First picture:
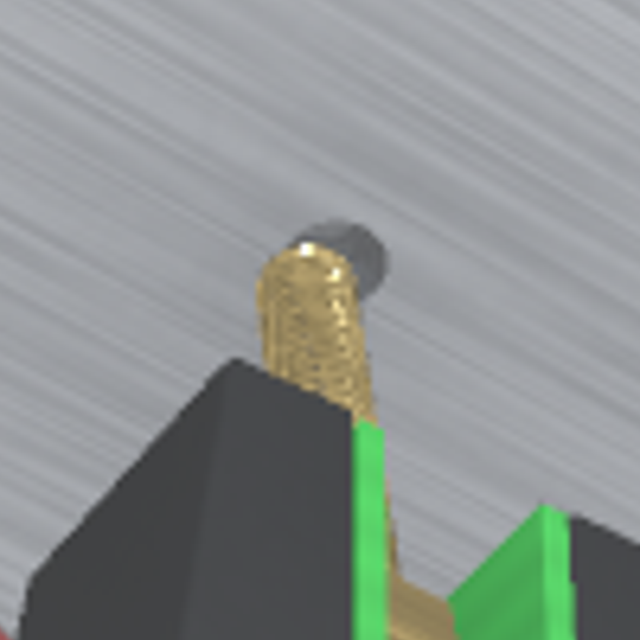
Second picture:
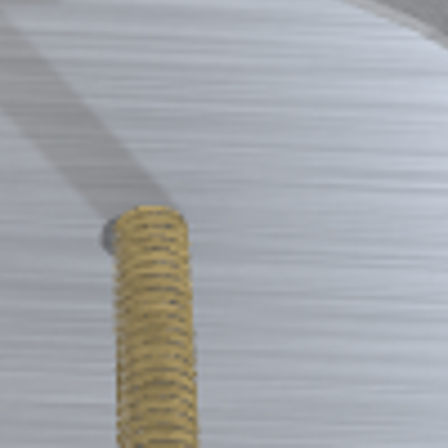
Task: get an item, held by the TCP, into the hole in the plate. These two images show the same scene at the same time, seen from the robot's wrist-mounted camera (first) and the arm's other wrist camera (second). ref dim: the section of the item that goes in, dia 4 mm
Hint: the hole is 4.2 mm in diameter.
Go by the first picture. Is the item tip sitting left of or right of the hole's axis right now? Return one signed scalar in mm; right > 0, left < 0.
-1
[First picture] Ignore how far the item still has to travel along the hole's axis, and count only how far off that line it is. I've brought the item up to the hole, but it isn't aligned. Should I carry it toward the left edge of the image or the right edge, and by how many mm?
The right edge, 1 mm
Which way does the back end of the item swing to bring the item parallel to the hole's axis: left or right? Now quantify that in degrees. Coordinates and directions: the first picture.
right, 0.7°
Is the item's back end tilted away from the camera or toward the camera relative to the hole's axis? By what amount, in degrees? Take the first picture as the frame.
toward, 0.2°
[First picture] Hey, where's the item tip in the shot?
(305, 284)
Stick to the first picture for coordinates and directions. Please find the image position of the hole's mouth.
(333, 265)
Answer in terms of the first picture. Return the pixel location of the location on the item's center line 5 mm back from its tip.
(315, 360)
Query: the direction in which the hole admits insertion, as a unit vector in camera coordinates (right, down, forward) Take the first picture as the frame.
[-0.10, -0.52, 0.85]
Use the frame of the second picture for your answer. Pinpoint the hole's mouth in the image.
(139, 237)
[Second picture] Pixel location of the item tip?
(150, 226)
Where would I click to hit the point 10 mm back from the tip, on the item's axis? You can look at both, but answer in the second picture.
(157, 412)
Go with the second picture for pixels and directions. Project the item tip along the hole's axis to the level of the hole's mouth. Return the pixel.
(150, 223)
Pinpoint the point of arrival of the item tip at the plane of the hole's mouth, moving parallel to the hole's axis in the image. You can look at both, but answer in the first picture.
(305, 281)
